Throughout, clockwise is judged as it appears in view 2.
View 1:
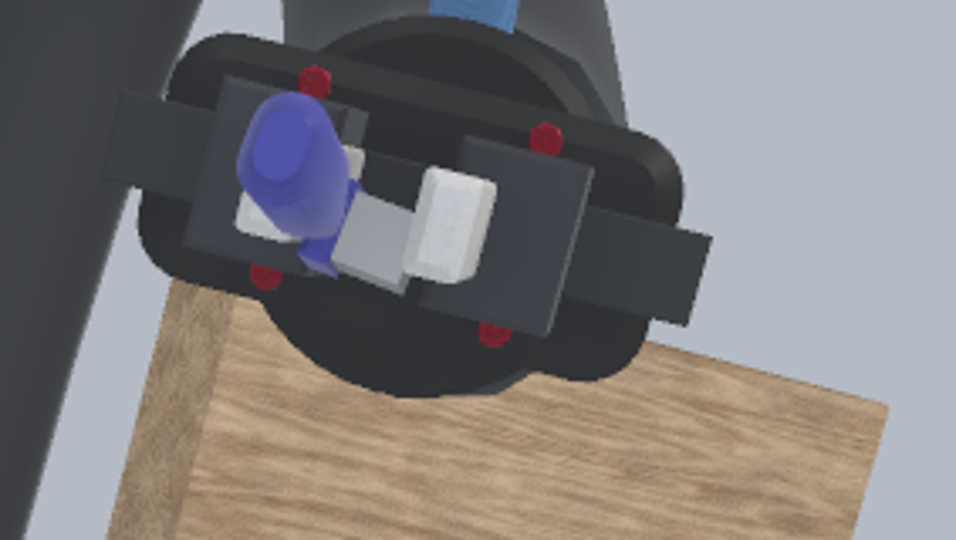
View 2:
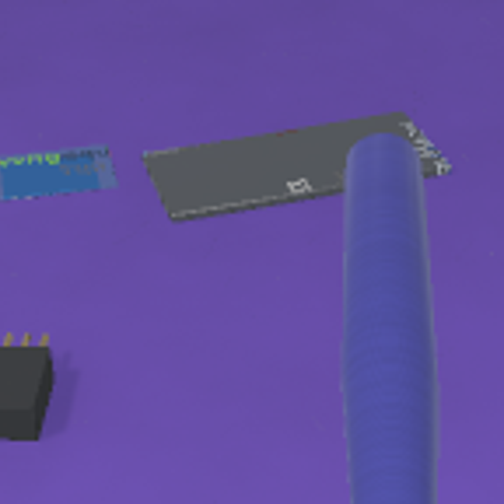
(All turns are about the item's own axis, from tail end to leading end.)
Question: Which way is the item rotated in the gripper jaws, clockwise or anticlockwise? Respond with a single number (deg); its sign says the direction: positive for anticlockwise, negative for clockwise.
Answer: 7
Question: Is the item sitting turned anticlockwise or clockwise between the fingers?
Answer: anticlockwise
